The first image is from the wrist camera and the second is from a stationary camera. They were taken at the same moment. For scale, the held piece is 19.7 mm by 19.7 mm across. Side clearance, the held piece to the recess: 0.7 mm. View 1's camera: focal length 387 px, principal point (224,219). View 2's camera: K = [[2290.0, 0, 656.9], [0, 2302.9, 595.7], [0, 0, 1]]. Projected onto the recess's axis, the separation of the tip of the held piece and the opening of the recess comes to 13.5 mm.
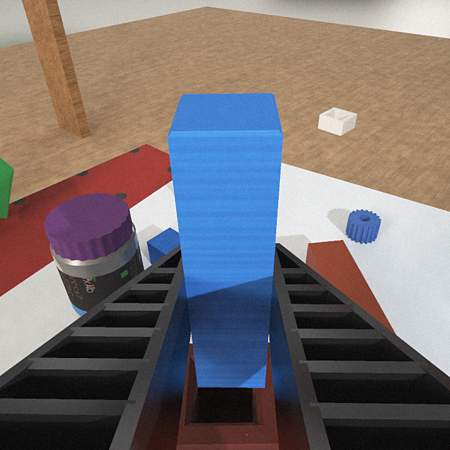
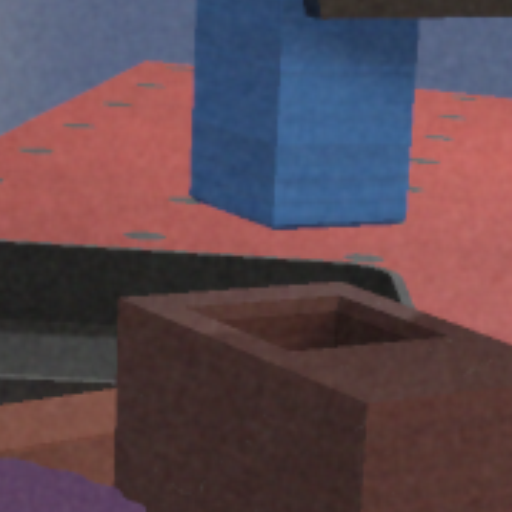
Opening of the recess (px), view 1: (224,388)
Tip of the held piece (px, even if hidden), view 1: (231,359)
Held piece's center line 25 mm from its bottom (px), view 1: (230,306)
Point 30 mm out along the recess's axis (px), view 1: (221,332)
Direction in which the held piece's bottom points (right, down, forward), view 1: [0.02, 0.80, 0.60]
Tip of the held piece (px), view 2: (297,213)
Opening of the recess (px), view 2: (316,321)
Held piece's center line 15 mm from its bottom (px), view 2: (303,92)
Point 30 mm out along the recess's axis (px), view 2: (329,83)
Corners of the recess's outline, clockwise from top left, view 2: (201,309), (336,298), (432,334), (294,347)
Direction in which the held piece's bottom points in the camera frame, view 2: [-0.10, 0.94, 0.32]
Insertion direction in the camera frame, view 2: [-0.10, 0.94, 0.32]
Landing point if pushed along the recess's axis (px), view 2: (291,318)
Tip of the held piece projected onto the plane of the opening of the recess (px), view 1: (232,382)
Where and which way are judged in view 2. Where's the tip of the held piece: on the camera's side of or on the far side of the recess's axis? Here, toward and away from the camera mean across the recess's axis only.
Far side
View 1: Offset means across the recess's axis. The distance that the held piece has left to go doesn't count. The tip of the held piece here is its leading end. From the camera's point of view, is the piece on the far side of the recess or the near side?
The far side
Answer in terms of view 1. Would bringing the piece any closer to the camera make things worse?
No
